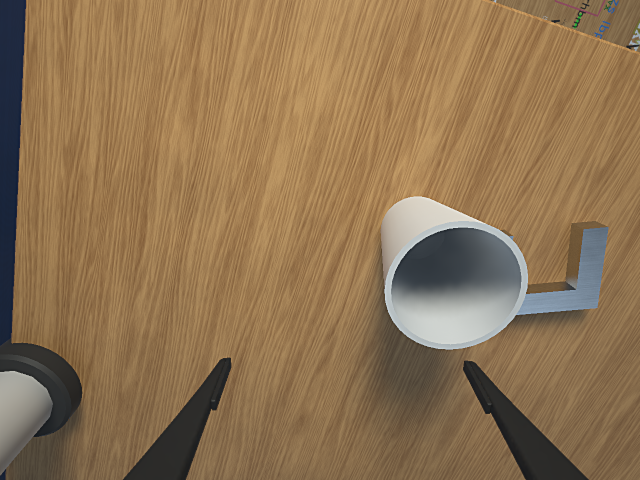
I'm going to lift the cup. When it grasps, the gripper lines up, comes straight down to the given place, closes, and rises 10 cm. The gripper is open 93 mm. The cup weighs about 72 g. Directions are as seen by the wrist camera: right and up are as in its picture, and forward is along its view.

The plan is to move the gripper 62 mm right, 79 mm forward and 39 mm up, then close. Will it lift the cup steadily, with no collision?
Yes.
